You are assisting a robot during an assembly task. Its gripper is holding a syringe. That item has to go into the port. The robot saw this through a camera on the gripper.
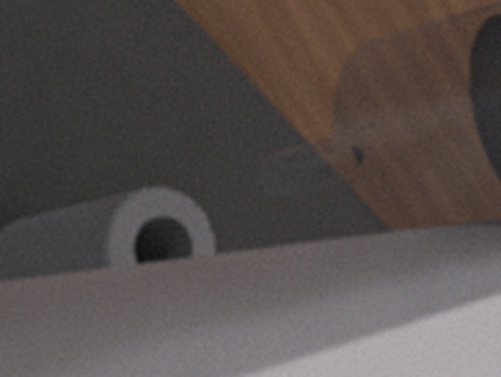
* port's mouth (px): (164, 249)
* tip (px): (271, 176)
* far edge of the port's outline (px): (192, 242)
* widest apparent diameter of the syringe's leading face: 40 px
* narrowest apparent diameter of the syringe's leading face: 27 px
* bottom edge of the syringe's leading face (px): (276, 196)
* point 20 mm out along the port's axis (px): (286, 224)
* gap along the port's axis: 24 mm
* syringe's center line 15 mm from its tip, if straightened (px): (382, 150)
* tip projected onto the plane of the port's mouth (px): (122, 211)
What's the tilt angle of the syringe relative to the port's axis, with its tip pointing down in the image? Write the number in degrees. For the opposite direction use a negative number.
1
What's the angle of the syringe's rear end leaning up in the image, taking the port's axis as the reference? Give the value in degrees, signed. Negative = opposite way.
1
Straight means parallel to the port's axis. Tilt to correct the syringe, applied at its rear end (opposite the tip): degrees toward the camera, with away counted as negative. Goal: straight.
8°
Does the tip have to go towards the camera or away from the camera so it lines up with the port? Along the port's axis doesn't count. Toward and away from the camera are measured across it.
away
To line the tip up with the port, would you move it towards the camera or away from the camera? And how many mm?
4 mm away
